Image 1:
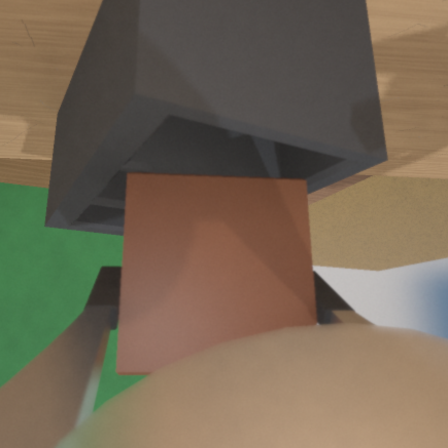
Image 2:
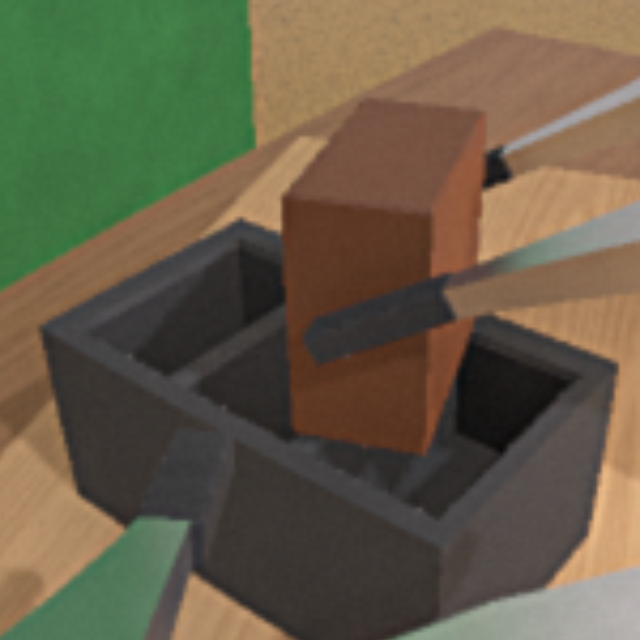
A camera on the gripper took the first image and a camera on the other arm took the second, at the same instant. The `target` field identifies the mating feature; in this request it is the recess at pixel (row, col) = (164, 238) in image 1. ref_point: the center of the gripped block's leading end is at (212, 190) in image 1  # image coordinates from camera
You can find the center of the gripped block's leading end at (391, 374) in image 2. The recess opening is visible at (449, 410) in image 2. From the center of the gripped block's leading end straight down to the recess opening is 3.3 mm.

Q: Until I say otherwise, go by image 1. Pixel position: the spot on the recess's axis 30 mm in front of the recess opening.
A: (240, 255)
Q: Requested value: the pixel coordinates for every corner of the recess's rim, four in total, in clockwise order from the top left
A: (172, 119), (350, 163), (282, 194), (129, 166)
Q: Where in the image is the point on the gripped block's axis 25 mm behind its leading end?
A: (212, 258)
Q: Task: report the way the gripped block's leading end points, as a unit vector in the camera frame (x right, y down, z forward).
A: [0.01, -0.95, 0.30]
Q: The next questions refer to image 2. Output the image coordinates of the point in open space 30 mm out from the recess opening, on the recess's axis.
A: (454, 306)
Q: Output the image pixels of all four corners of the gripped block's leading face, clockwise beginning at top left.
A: (366, 307), (470, 323), (422, 455), (298, 432)
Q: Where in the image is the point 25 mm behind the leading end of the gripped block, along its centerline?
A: (392, 288)
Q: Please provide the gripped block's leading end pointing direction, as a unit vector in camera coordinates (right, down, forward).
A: [-0.03, 0.85, 0.52]
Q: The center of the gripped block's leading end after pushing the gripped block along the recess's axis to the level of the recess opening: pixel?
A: (391, 384)
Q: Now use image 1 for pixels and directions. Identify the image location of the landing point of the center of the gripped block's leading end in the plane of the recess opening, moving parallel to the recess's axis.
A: (212, 181)
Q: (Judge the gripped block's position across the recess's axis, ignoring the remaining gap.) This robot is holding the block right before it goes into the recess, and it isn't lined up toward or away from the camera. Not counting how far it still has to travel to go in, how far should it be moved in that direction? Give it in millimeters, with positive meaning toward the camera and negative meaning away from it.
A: +15.2 mm
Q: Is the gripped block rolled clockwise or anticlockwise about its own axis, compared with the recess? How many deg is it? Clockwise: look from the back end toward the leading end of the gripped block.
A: 22 degrees anticlockwise
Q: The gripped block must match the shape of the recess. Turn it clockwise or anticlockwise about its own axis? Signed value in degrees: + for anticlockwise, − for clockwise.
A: -22
